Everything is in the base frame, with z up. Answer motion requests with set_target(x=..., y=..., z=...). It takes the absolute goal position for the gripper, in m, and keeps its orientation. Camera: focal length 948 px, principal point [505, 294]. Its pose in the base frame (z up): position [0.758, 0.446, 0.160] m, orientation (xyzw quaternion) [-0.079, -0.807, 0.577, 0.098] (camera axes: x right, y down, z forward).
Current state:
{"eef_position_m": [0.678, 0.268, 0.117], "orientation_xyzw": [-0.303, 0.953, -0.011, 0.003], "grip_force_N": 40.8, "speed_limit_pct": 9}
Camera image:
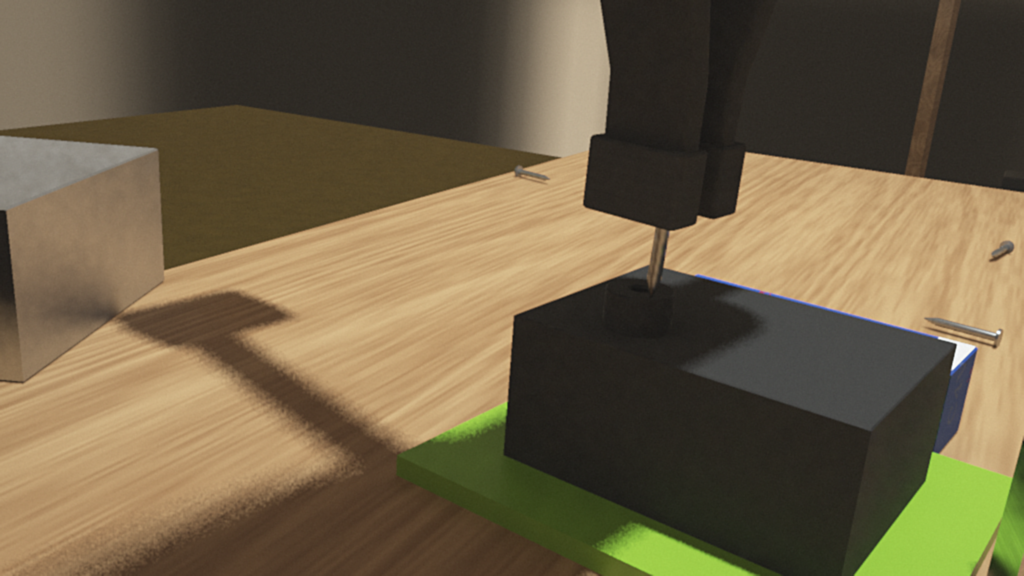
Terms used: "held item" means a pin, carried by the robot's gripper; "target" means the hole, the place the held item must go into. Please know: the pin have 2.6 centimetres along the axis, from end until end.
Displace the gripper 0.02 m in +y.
set_target(x=0.678, y=0.288, z=0.117)
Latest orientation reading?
[-0.303, 0.953, -0.011, 0.003]
